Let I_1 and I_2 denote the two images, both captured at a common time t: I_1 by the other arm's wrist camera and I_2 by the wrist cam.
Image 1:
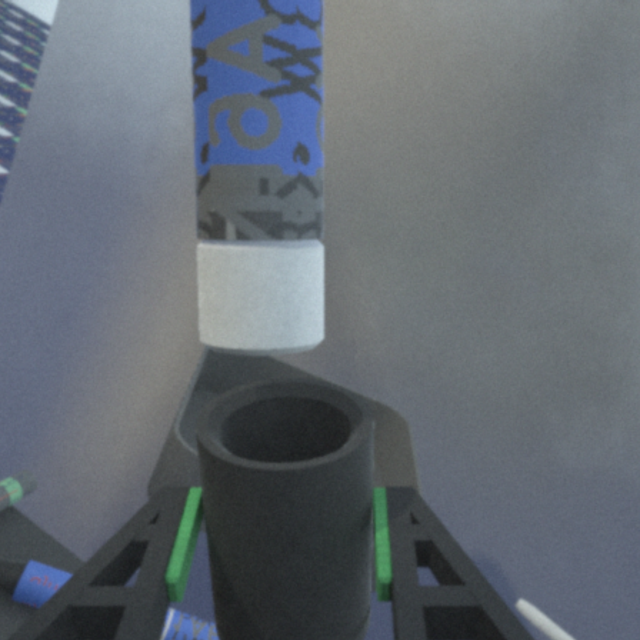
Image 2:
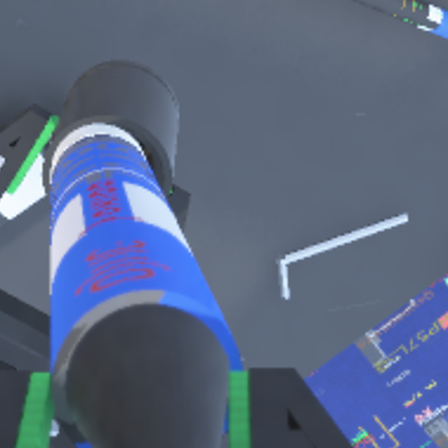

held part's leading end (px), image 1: (262, 344)
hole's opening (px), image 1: (285, 418)
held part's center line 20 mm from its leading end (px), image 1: (260, 196)
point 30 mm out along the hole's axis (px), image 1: (276, 203)
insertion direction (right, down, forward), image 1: [0.00, 0.91, 0.42]
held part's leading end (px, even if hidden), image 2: (98, 169)
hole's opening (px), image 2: (107, 177)
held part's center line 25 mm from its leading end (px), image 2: (104, 195)
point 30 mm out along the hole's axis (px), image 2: (90, 245)
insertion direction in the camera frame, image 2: [0.00, -0.35, 0.94]
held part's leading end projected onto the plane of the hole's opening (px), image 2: (103, 151)
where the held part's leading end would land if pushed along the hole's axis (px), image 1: (265, 404)
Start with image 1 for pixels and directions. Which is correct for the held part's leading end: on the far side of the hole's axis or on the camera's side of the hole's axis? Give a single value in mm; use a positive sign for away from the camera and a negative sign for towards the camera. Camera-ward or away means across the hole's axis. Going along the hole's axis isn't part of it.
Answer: 4.4
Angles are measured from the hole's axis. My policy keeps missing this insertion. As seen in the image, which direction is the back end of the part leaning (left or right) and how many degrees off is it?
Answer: Right, 1.9 degrees
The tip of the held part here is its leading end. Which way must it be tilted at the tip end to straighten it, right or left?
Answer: right
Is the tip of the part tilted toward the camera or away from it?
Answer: toward
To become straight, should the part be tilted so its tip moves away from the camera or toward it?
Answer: It should be tilted so its tip moves away from the camera.
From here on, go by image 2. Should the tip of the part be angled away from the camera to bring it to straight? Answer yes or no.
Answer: no
